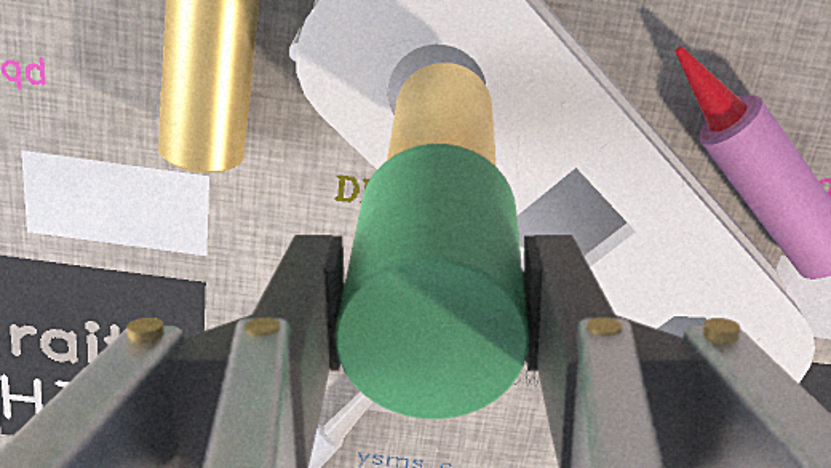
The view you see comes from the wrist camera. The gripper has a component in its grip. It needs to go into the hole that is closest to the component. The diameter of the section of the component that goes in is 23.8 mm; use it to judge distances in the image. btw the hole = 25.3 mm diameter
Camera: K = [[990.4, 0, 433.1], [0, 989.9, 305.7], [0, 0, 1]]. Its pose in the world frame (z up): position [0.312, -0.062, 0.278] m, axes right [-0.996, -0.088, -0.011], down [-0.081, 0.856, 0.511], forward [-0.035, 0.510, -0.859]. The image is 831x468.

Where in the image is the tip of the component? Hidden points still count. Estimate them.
(444, 108)

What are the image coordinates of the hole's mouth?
(437, 93)

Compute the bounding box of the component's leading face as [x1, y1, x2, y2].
[401, 66, 486, 147]

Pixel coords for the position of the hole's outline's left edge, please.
(387, 92)

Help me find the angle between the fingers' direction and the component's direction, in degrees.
7.6

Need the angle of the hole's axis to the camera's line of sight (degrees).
18.6

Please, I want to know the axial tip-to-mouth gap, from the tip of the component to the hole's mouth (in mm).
9

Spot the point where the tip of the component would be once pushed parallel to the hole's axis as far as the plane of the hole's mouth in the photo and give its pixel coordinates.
(444, 96)

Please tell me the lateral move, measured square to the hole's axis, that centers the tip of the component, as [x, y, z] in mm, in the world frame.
[1.8, -0.5, 0.0]

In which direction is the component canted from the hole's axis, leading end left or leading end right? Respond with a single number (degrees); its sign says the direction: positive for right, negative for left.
1.0

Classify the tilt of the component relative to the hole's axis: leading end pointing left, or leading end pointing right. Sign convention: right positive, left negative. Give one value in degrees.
1.0

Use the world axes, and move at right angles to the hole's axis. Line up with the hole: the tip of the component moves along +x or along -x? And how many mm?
2 mm +x

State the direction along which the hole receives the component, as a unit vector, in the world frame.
[0.00, 0.00, -1.00]

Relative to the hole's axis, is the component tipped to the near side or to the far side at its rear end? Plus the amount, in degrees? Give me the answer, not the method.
1.1 deg to the far side

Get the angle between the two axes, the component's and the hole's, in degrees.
1.4
